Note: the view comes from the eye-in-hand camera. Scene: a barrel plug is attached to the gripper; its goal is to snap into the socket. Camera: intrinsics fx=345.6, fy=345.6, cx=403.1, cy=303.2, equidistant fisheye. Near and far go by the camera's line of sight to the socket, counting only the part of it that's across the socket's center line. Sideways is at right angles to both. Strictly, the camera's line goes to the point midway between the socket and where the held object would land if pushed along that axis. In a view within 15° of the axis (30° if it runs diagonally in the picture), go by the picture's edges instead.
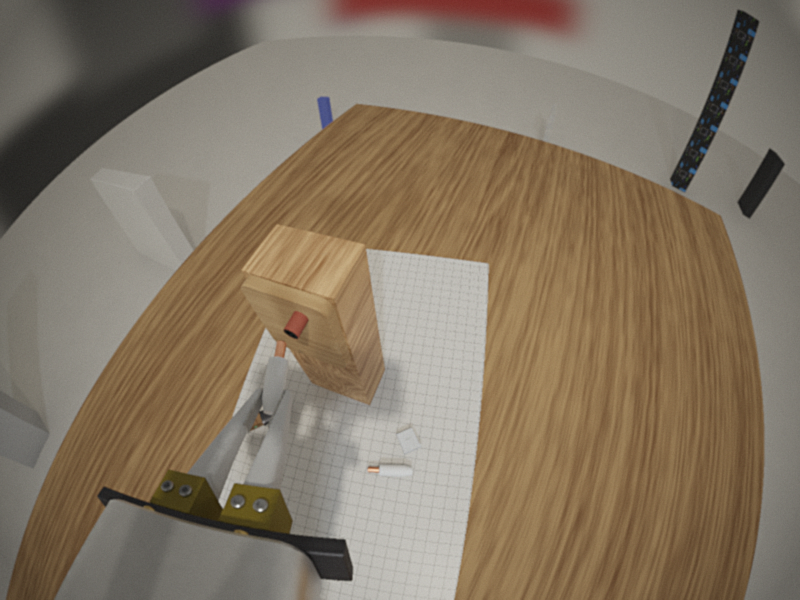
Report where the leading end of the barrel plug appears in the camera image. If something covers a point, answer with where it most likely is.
(281, 342)
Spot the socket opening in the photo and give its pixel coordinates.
(290, 334)
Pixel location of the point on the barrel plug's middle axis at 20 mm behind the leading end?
(275, 377)
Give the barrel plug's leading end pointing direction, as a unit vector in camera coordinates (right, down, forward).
[-0.01, -0.82, 0.57]
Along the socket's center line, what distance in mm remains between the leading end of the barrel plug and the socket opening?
6.9 mm
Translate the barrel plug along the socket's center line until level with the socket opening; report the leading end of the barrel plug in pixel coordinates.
(288, 331)
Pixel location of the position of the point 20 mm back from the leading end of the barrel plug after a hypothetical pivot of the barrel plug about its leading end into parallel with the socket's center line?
(263, 374)
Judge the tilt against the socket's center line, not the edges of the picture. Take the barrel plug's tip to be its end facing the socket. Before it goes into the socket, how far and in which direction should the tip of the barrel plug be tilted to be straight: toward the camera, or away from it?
11° toward the camera
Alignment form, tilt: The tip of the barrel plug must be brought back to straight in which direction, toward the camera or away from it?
The tip must be brought back 11° toward the camera.
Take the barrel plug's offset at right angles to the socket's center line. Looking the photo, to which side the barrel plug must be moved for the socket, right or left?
Right
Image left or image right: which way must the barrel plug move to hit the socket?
Image right
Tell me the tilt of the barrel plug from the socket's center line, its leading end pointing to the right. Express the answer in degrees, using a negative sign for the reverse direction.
-18
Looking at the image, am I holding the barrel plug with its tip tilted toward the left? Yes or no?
Yes
